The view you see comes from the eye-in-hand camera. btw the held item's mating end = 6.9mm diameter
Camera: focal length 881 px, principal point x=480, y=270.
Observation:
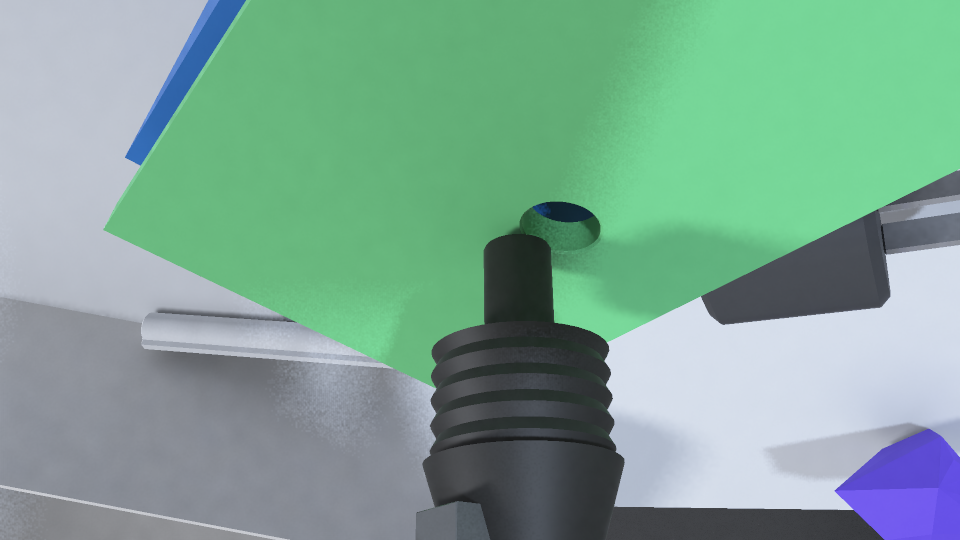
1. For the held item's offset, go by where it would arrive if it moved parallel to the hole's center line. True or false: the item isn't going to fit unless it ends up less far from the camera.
True
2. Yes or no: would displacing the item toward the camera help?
Yes
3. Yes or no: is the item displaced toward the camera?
No
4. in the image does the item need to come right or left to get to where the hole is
right
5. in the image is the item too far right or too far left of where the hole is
too far left
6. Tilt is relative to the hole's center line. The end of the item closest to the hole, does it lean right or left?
It leans left.
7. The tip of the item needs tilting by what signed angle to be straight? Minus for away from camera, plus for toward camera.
-10°
